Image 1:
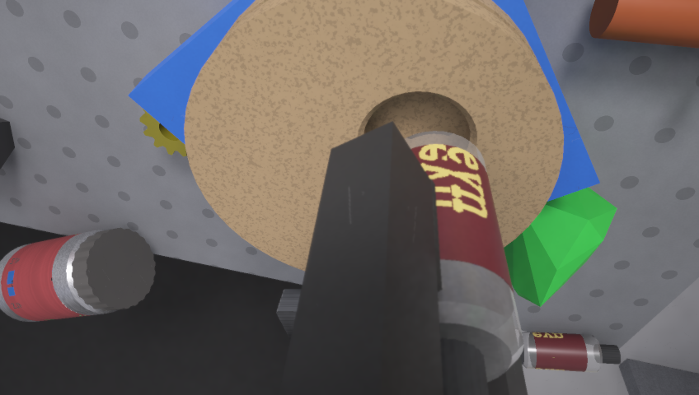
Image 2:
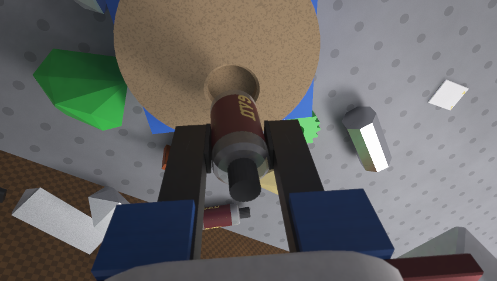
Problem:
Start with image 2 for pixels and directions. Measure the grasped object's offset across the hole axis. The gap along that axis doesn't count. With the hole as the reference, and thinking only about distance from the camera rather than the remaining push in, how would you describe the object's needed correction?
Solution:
Closer to the camera
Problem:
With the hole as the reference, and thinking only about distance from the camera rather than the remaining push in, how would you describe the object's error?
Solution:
Further from the camera than the target
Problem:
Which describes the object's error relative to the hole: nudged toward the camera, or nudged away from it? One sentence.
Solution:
It's nudged away from the camera.
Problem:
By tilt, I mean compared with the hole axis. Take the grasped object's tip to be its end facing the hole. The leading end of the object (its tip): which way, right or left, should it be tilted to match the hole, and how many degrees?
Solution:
Right, 3°
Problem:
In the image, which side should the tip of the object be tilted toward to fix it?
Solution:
Right
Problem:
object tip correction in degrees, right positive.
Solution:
3
